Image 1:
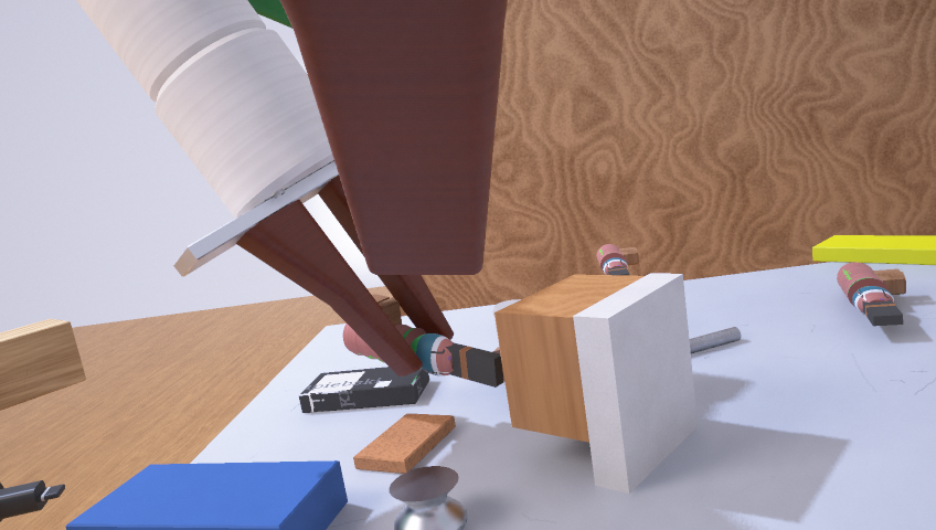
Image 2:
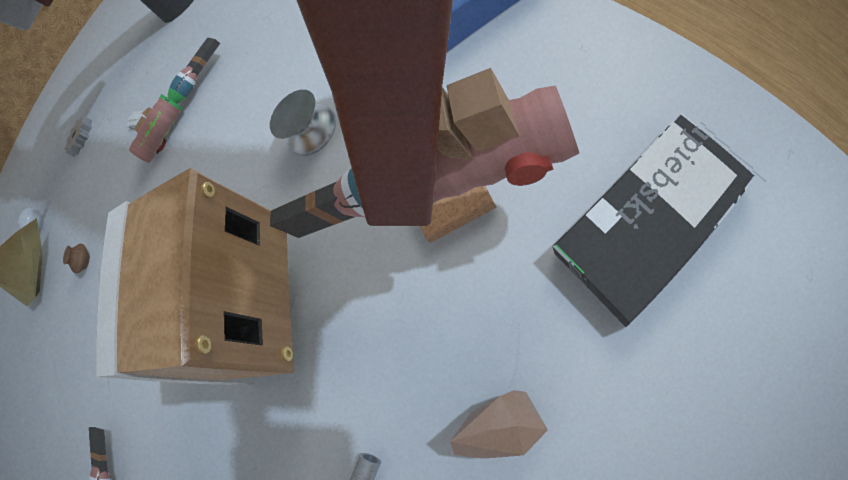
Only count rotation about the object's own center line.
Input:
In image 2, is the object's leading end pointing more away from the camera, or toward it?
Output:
away
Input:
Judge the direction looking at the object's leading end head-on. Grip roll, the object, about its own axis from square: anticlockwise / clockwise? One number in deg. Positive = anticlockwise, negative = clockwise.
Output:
-14.4
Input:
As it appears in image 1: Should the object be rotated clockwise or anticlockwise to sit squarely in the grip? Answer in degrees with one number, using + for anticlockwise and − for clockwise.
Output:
14.4
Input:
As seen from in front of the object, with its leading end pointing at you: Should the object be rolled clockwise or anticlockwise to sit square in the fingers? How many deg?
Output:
anticlockwise, 14.4°
